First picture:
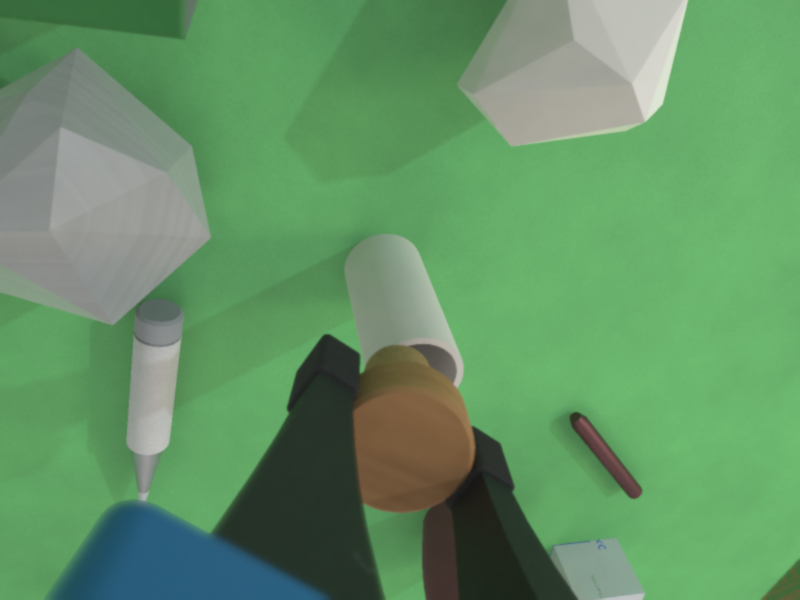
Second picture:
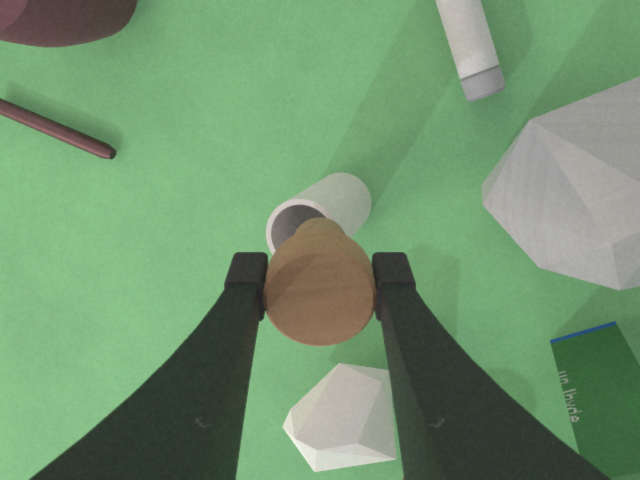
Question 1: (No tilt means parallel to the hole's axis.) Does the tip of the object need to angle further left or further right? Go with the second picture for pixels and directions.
Further right
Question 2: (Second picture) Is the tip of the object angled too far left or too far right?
Too far left
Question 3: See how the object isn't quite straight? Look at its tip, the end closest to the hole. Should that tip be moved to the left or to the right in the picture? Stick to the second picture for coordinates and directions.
Right
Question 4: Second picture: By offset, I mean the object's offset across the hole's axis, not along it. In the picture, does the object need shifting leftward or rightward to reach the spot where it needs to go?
It needs shifting leftward.
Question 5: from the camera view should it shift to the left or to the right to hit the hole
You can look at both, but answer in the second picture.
to the left
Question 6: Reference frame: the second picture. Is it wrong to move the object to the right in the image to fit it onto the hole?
Yes
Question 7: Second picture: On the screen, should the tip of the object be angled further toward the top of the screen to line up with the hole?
No
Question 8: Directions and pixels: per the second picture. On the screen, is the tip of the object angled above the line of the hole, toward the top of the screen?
Yes
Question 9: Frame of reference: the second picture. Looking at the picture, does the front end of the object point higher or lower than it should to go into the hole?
higher
